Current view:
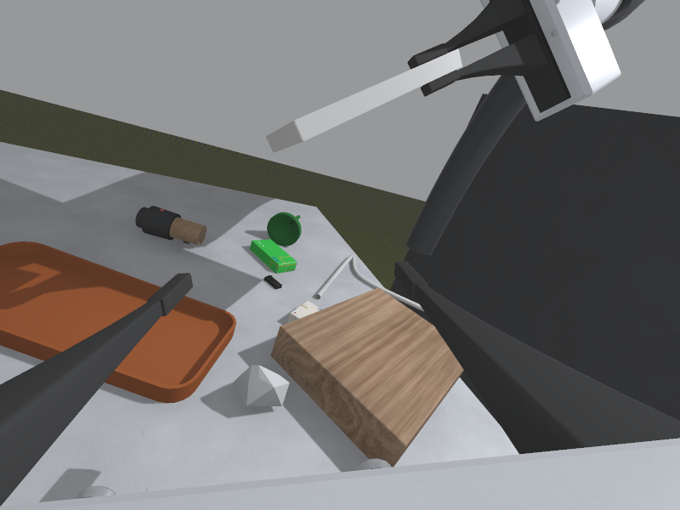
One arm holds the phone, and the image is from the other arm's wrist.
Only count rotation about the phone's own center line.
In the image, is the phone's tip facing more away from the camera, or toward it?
Toward
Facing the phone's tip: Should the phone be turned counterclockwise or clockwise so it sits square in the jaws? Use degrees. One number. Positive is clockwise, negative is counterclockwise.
-15.2
